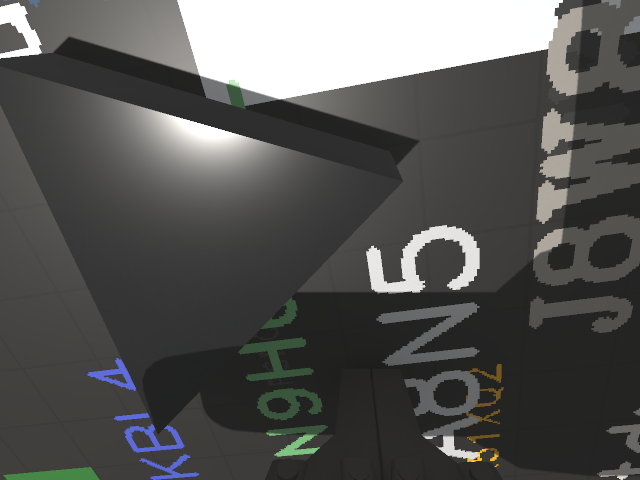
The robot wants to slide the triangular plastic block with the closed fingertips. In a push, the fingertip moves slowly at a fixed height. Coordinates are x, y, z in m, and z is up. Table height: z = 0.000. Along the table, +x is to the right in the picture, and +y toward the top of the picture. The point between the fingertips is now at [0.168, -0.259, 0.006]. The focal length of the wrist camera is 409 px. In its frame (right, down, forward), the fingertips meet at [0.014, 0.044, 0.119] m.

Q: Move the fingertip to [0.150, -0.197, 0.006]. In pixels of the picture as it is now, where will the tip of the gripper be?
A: [303, 187]

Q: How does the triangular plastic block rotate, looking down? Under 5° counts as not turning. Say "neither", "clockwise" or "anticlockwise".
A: anticlockwise

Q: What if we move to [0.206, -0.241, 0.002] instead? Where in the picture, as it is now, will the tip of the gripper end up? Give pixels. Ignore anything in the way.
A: [510, 337]
